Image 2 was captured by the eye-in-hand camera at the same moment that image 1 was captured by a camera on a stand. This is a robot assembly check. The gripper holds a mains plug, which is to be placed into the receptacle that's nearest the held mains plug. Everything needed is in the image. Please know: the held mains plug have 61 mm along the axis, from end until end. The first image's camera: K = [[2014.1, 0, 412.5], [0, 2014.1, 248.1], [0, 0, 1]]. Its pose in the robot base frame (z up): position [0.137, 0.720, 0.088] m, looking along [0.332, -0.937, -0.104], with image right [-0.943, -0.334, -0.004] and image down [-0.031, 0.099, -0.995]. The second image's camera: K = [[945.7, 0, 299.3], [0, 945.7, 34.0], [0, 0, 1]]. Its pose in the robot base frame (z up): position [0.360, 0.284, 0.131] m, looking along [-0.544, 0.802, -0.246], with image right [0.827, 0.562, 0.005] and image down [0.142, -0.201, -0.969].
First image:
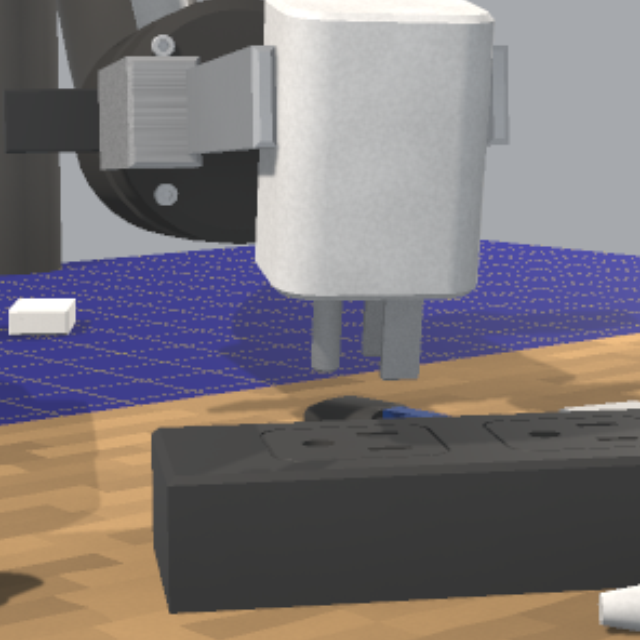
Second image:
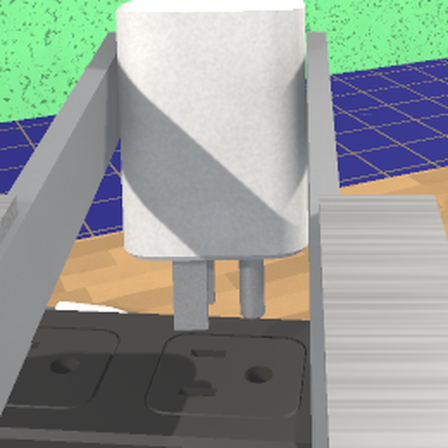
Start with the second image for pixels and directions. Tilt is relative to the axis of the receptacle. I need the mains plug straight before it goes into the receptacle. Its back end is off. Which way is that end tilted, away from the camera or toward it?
Away from the camera.
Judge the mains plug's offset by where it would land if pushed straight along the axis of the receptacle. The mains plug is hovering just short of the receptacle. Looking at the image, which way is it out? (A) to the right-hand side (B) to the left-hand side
B
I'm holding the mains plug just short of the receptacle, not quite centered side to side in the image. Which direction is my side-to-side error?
Leftward.
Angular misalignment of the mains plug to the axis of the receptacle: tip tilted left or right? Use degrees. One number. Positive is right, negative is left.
+1
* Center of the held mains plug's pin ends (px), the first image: [359, 368]
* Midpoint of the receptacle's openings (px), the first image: [353, 441]
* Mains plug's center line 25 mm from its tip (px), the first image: [367, 221]
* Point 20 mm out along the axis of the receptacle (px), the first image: [352, 323]
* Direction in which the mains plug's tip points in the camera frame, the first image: [-0.06, 0.97, 0.24]
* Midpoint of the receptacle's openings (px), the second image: [228, 373]
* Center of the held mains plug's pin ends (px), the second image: [222, 316]
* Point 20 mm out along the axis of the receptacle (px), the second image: [227, 280]
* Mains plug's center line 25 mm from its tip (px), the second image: [218, 188]
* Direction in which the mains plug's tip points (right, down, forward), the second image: [0.02, 1.00, 0.09]
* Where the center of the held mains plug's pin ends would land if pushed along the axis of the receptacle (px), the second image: [223, 372]
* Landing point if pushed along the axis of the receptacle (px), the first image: [360, 441]
